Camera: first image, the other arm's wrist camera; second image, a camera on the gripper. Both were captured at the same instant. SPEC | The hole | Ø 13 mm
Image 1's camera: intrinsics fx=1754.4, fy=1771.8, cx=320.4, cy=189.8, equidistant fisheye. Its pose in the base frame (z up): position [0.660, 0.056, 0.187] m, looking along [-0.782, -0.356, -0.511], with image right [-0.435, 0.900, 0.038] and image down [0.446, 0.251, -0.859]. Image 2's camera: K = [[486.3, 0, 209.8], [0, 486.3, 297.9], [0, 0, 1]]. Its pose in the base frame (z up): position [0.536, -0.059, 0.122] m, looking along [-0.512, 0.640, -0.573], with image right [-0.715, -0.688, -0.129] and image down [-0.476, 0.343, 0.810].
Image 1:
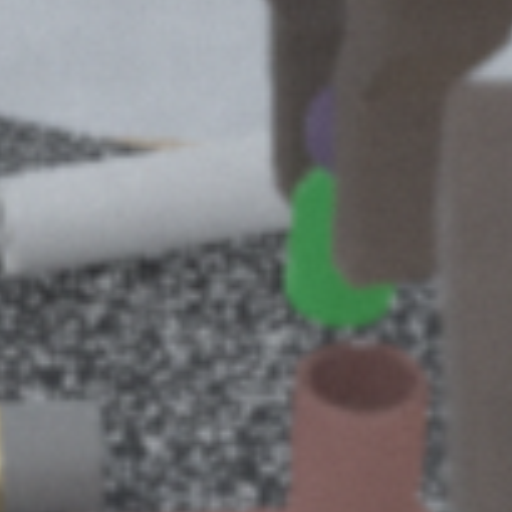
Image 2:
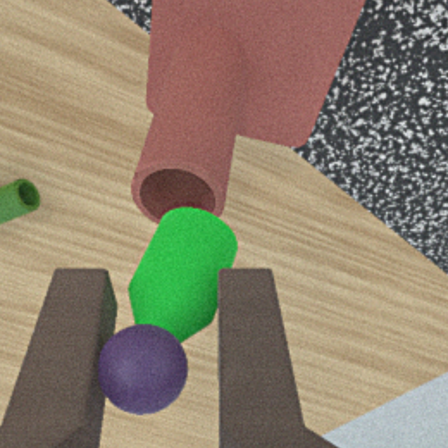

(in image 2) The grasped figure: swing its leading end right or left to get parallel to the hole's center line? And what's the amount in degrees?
Left, 9°
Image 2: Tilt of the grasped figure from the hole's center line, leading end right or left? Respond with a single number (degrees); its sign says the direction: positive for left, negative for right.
-9
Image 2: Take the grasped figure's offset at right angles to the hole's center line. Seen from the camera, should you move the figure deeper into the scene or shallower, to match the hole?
Deeper
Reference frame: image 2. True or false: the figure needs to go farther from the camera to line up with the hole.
True
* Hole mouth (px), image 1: (361, 378)
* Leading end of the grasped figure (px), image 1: (339, 291)
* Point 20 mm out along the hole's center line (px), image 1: (370, 234)
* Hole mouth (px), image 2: (177, 199)
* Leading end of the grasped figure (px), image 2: (198, 236)
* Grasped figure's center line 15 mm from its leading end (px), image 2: (166, 314)
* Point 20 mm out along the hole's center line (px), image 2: (154, 295)
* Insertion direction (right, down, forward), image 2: [0.13, -0.81, 0.57]
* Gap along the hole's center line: 9.4 mm
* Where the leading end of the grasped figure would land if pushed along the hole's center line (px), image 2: (207, 195)
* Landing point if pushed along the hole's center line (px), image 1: (336, 356)
